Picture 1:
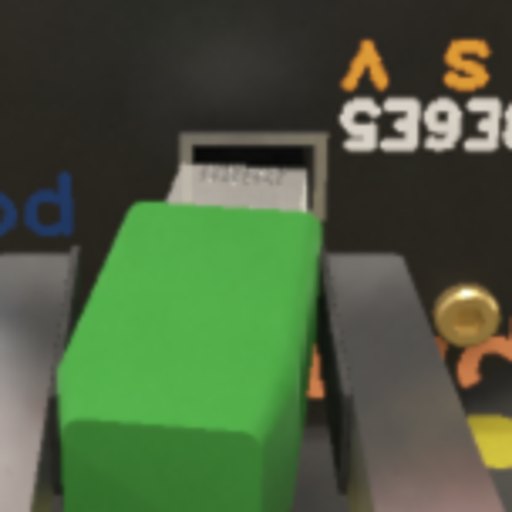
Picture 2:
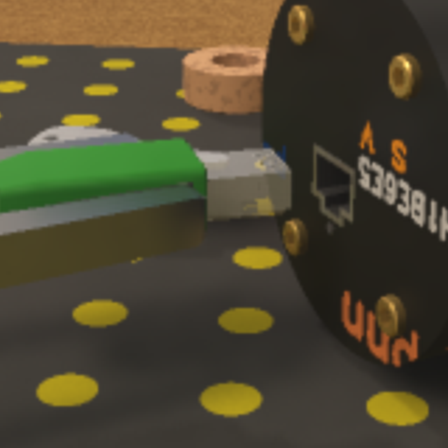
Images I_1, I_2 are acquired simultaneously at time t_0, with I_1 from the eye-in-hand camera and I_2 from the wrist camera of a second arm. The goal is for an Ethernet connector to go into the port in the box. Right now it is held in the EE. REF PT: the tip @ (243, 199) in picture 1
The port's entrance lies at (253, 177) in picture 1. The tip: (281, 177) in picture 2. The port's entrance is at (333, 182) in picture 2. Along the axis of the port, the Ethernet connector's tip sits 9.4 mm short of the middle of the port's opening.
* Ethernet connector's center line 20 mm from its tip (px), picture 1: (216, 296)
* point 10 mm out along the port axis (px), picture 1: (257, 220)
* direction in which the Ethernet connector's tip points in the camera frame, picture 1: [0.15, -0.40, 0.91]
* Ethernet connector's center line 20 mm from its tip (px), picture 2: (166, 188)
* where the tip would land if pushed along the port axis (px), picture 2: (329, 169)
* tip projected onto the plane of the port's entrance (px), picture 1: (240, 160)

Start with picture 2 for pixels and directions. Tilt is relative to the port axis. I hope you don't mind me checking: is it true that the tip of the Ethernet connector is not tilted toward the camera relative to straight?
No

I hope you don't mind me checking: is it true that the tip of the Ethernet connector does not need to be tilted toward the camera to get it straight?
Yes

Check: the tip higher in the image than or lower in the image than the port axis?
higher

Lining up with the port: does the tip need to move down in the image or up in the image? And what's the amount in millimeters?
2.2 mm down

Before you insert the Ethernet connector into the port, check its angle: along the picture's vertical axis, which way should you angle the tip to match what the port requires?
Up

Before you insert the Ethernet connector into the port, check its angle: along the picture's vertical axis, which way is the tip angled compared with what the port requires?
Down

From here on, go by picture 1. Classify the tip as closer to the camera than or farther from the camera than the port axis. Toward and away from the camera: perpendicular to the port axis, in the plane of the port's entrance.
closer

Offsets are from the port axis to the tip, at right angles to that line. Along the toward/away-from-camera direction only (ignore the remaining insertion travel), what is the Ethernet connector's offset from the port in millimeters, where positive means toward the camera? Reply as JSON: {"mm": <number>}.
{"mm": 2.0}
